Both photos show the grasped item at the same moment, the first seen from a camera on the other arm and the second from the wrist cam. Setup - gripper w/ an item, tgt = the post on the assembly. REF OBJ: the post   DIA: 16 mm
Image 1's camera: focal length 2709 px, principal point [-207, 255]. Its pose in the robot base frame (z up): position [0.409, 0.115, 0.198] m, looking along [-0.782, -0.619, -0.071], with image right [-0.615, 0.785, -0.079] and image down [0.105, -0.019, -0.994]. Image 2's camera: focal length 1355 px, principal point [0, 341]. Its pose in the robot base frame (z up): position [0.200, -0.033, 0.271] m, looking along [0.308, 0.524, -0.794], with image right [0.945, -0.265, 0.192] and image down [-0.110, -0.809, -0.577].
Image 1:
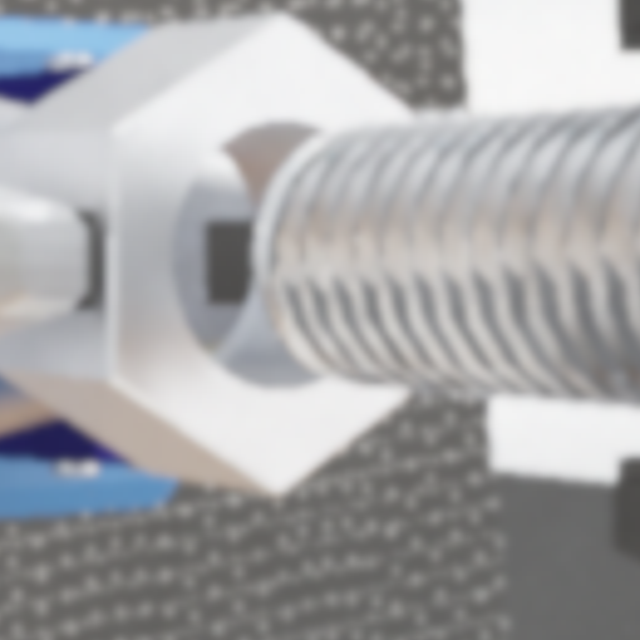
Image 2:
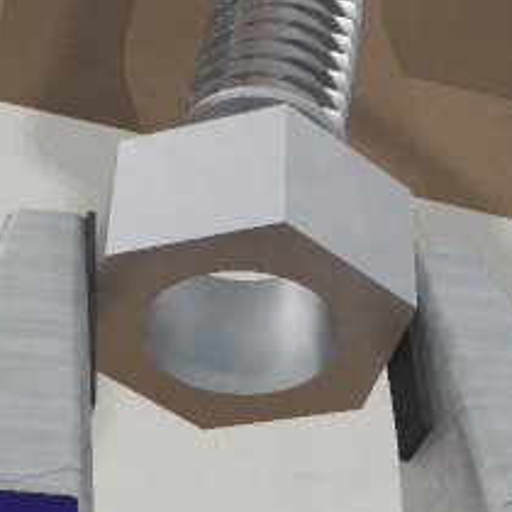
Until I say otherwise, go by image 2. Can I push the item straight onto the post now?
No. Tilt the item's tail end 6.3° left, pivoting on its leading end. Then guide it straight on.
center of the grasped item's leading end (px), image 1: [284, 255]
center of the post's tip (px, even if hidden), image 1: [363, 255]
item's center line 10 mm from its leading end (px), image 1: [187, 251]
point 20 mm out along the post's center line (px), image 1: [190, 255]
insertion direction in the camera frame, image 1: [0.37, 0.00, -0.93]
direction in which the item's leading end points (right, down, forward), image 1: [0.47, 0.02, -0.88]
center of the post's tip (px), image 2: [258, 153]
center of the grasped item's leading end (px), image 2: [244, 219]
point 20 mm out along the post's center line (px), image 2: [226, 314]
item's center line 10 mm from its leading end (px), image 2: [241, 303]
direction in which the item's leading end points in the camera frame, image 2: [0.14, -0.79, 0.60]
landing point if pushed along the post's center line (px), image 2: [257, 153]
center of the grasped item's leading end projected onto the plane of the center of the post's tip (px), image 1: [364, 255]
